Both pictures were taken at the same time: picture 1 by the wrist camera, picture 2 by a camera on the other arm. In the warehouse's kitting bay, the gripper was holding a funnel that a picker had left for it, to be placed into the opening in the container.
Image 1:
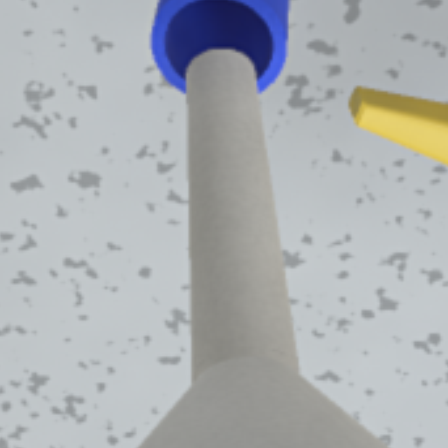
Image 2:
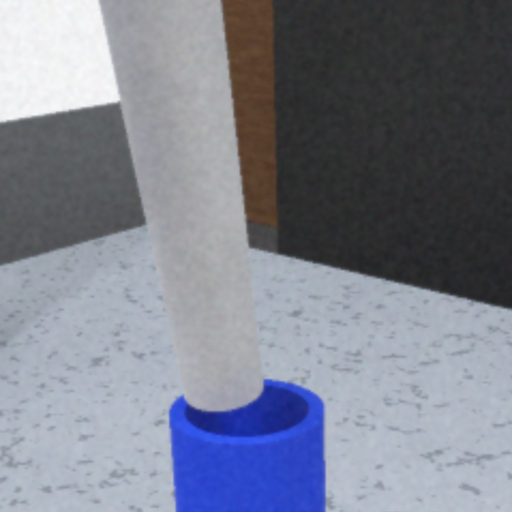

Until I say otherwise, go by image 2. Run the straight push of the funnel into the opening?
No. Swing the funnel's tail end 6° to the right and 8° further from the camera, pivoting on its tip. Shift the funnel 0.002 m to the right and 0.001 m further from the camera. Then guide it straight in.
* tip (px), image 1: x=220, y=76
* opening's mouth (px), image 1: x=219, y=46
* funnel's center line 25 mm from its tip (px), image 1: x=233, y=222
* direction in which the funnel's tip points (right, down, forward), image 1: [-0.12, -0.72, 0.69]
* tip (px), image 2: x=223, y=388
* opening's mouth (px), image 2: x=246, y=409
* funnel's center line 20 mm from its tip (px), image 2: x=194, y=208
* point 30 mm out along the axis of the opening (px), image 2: x=236, y=118
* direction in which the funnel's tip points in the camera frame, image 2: [0.11, 0.81, 0.58]
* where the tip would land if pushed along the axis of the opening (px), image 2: x=225, y=414
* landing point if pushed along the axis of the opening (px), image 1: x=222, y=64
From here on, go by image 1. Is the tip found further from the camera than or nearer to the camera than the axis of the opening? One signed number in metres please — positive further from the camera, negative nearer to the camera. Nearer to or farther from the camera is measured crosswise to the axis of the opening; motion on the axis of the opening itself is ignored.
0.002
